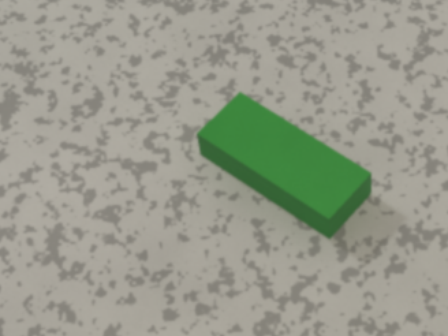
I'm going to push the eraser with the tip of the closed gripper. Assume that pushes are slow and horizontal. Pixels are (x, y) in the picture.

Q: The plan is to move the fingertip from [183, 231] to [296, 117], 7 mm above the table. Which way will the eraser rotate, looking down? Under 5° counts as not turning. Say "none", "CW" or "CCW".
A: CW
